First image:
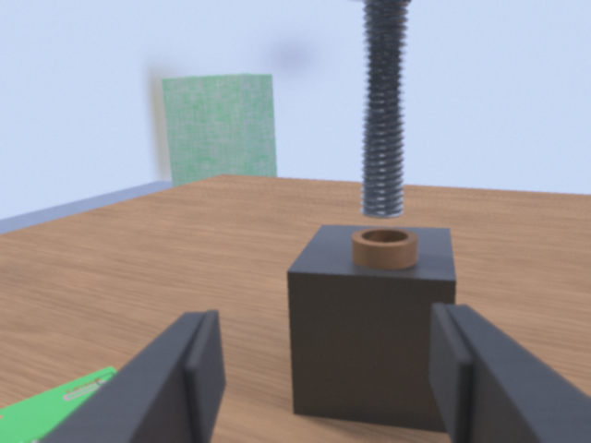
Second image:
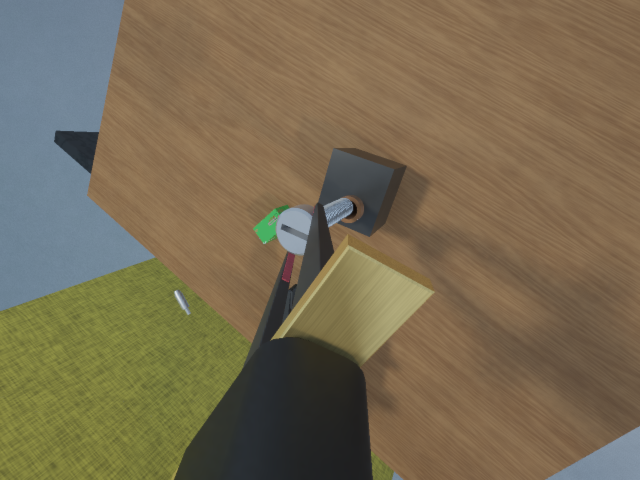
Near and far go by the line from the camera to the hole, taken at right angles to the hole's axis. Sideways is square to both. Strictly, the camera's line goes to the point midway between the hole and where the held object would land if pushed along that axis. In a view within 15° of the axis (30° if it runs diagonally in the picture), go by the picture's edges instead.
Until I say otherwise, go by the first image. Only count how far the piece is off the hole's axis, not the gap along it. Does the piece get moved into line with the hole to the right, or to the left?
right
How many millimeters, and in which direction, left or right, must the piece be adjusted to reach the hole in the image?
1 mm, right
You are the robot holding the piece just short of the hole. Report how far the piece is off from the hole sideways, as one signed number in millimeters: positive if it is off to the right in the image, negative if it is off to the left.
-1 mm
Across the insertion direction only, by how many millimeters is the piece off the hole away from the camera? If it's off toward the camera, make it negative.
+4 mm
